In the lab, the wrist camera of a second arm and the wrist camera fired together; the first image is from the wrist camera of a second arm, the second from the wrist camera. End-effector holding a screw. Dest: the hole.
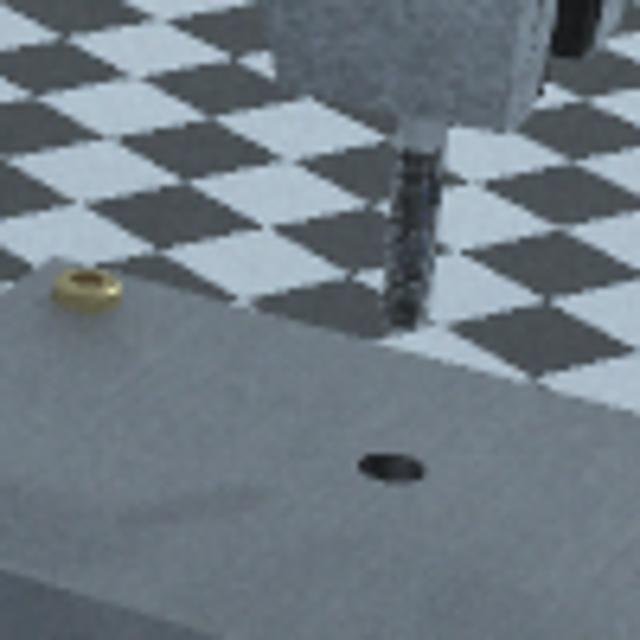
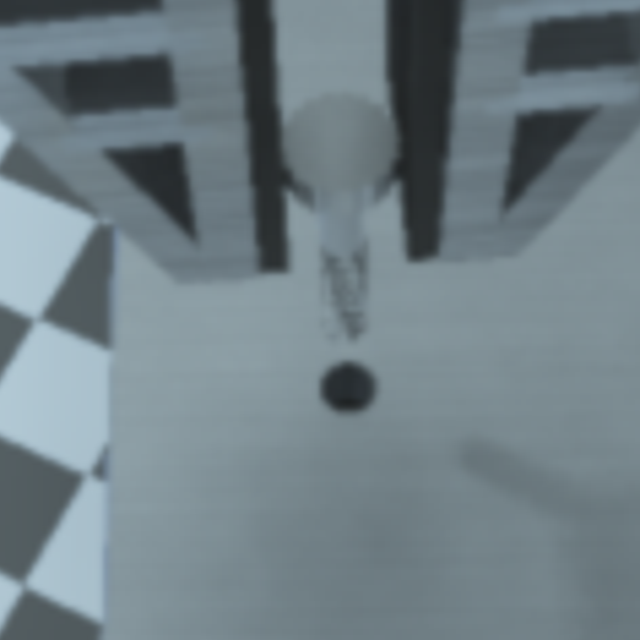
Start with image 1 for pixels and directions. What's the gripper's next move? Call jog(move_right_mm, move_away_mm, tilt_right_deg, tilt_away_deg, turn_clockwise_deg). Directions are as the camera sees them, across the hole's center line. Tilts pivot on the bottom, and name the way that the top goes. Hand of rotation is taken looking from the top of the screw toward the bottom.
jog(0.1, -0.2, -1, 0, 0)
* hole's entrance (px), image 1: (392,467)
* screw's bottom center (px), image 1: (403,323)
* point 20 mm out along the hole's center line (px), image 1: (420,163)
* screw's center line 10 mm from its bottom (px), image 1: (419,169)
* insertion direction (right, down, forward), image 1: [-0.02, 0.95, 0.32]
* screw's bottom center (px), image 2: (344,326)
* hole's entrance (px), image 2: (348,387)
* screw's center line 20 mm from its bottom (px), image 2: (339,164)
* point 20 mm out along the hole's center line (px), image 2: (345,244)
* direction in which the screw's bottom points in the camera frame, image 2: [0.09, 0.45, 0.89]
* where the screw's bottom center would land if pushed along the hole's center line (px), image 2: (346,390)
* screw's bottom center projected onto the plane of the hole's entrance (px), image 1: (390,466)
